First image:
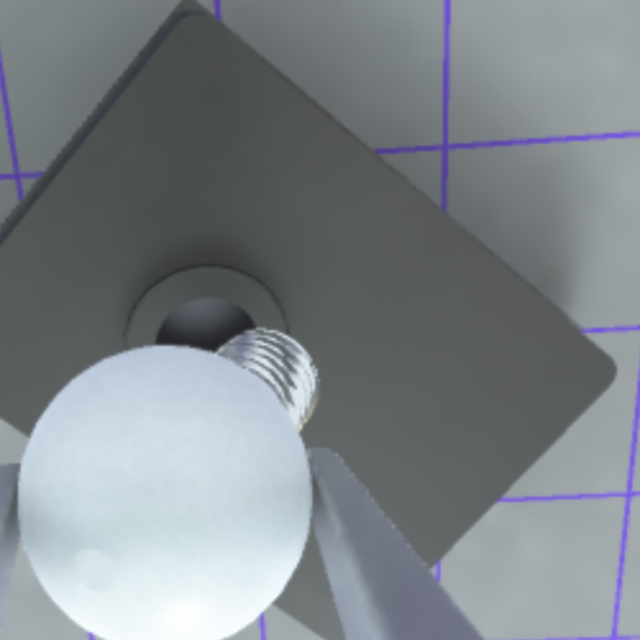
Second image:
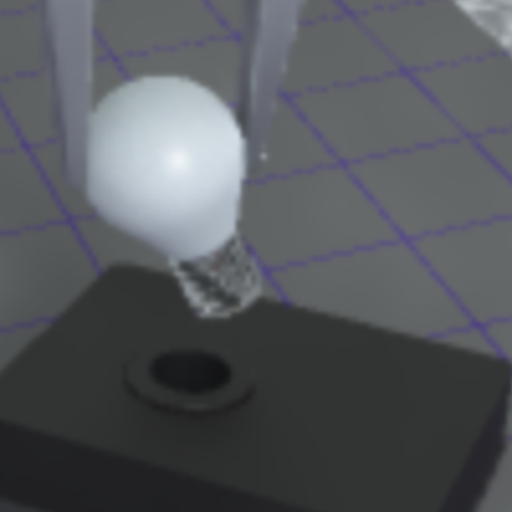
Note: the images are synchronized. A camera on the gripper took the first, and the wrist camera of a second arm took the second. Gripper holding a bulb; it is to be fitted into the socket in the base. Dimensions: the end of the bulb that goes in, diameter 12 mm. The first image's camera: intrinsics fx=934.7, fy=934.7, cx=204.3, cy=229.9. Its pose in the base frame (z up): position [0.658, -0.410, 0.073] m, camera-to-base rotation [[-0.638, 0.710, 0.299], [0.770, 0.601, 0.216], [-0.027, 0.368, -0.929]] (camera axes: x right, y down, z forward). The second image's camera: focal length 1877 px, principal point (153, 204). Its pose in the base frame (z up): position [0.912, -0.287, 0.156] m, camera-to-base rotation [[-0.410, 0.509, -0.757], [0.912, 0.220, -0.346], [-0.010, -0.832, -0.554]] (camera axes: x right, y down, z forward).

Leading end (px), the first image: (269, 377)
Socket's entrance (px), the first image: (207, 347)
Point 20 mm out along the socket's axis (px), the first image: (220, 424)
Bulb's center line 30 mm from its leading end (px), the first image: (147, 512)
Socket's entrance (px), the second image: (190, 371)
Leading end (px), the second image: (229, 295)
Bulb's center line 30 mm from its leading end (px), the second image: (152, 140)
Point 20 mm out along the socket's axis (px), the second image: (197, 257)
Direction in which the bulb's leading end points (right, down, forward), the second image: [0.39, 0.78, 0.49]
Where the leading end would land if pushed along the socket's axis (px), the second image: (224, 362)
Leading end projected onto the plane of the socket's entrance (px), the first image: (256, 336)
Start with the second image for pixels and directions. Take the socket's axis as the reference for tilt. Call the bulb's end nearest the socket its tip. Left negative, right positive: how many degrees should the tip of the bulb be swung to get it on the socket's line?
-25°
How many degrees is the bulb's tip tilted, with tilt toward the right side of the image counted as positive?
25°
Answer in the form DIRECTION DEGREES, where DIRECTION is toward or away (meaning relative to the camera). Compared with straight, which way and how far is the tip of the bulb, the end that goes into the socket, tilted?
away 7
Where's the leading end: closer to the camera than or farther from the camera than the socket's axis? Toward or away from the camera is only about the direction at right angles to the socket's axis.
Farther
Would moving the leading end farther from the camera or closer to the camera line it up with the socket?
Closer
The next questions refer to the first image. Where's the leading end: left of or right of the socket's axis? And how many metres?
Right, 0.0061 m
